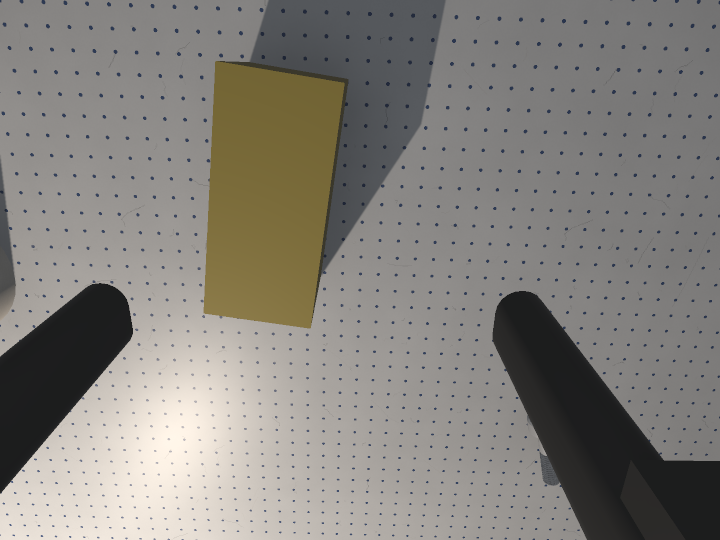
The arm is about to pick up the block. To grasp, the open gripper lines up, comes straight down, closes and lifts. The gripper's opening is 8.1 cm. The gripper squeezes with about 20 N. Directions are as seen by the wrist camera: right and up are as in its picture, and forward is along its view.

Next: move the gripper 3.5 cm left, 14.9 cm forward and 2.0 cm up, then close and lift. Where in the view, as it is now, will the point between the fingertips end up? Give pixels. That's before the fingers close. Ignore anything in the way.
(271, 252)

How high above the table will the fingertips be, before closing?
4.4 cm

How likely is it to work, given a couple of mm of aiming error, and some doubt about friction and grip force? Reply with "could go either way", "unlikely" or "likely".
likely

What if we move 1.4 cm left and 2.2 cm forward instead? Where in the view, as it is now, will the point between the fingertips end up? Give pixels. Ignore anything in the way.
(269, 310)

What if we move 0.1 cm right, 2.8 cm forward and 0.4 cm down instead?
(324, 320)

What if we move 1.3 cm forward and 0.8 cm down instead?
(317, 343)

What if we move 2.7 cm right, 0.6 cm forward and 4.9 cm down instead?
(427, 520)

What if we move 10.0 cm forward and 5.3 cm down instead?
(335, 419)

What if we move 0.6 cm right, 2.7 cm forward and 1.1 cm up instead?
(344, 267)

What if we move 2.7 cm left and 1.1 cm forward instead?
(206, 313)
